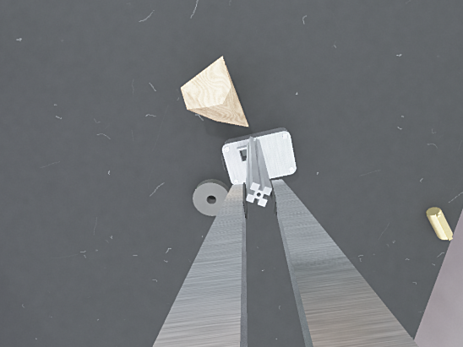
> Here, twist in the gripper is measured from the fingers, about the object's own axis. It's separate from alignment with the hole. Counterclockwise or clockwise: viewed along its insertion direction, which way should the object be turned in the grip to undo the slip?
It should be turned counterclockwise in the grip.
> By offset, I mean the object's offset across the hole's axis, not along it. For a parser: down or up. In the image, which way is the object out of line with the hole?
up
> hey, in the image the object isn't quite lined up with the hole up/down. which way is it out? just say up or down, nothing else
up
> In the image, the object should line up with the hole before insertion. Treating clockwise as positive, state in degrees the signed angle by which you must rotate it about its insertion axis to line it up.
-33°
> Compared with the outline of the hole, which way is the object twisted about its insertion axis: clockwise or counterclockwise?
It's twisted clockwise.
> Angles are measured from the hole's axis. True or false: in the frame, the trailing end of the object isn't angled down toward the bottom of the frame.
True
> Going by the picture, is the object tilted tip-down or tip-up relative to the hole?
tip-down
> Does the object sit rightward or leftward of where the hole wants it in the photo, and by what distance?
Rightward, 7 mm
